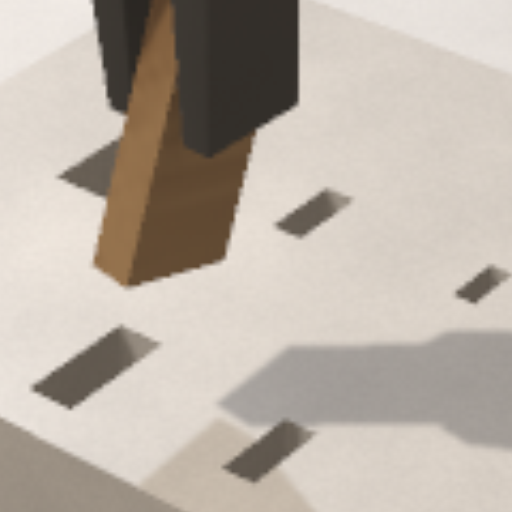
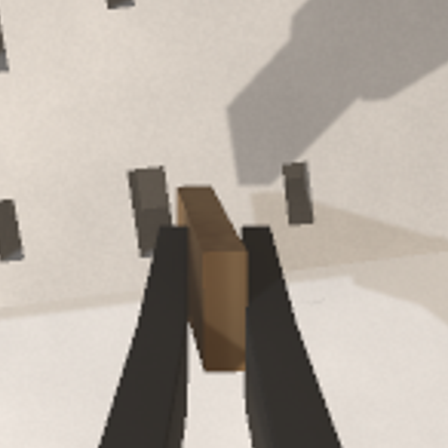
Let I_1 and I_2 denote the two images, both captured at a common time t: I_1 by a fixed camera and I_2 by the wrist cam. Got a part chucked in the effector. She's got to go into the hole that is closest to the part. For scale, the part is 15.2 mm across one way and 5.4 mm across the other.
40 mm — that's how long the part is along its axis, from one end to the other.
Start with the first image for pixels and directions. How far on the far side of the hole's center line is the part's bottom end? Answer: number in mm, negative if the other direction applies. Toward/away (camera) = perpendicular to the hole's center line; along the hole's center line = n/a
-2.5
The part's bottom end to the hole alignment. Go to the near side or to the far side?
far side
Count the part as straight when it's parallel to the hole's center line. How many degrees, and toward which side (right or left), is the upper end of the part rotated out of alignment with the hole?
12° to the right
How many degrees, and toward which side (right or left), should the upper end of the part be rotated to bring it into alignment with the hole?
12° to the left
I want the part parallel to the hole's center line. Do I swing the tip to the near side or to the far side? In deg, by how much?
far side, 6°
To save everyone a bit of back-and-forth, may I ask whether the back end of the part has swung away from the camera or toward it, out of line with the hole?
Away
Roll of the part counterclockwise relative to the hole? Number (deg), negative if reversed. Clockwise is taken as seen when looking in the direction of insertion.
-7
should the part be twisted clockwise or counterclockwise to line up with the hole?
counterclockwise
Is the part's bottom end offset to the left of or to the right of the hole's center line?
right
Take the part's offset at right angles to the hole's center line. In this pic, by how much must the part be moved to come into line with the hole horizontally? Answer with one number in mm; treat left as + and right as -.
+7.0 mm
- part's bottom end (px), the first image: x=158, y=262
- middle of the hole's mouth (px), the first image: x=96, y=366
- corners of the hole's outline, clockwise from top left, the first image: x=28, y=388, x=120, y=324, x=162, y=344, x=70, y=409
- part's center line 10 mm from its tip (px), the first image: x=178, y=181
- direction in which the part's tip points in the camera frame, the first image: [-0.20, 0.91, 0.35]
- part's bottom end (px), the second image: x=194, y=235
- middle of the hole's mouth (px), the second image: x=152, y=212
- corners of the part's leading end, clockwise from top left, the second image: x=176, y=186, x=211, y=185, x=212, y=283, x=177, y=284
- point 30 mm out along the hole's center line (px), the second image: x=150, y=302
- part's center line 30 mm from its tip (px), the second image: x=216, y=289
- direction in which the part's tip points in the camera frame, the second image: [-0.10, -0.10, 0.99]
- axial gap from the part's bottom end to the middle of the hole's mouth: 15.4 mm
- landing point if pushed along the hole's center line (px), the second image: x=192, y=193
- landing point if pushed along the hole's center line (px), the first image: x=158, y=379
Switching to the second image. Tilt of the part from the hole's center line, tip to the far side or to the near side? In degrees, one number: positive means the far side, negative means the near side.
12
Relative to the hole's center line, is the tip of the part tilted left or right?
left
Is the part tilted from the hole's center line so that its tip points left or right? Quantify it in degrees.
left, 4°
